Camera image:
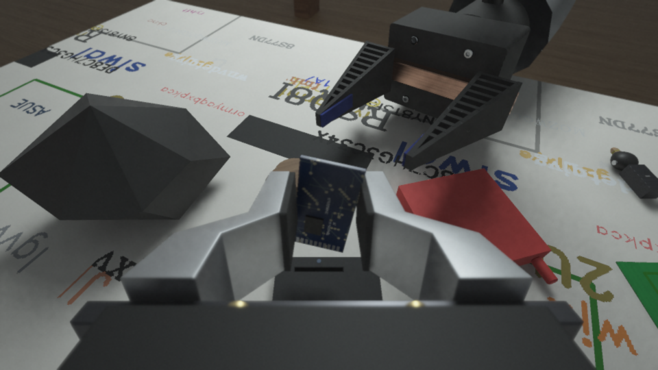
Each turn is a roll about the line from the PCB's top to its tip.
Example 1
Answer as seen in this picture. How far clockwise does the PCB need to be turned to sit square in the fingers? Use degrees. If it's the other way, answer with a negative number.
-11

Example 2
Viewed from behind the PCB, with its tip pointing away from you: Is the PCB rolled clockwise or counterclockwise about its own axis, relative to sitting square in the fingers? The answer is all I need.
Clockwise
